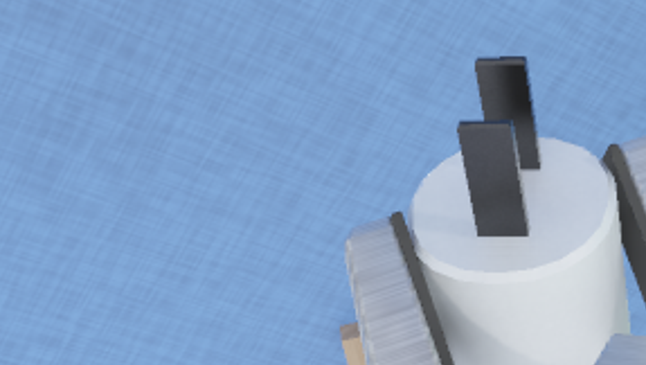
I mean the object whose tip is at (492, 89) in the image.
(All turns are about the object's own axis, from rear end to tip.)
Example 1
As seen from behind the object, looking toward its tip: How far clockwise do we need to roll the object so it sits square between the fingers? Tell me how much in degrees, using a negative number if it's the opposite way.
27.0
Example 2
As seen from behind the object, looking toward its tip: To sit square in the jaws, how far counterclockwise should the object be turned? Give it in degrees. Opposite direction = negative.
-27.0
